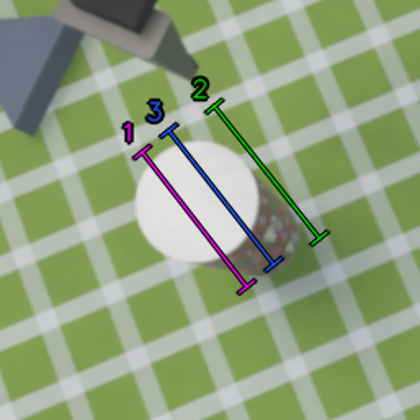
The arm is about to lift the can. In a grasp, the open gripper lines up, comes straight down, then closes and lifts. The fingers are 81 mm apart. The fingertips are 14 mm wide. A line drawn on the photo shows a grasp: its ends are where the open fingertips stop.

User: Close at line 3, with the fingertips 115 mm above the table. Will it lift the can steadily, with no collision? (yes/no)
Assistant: yes
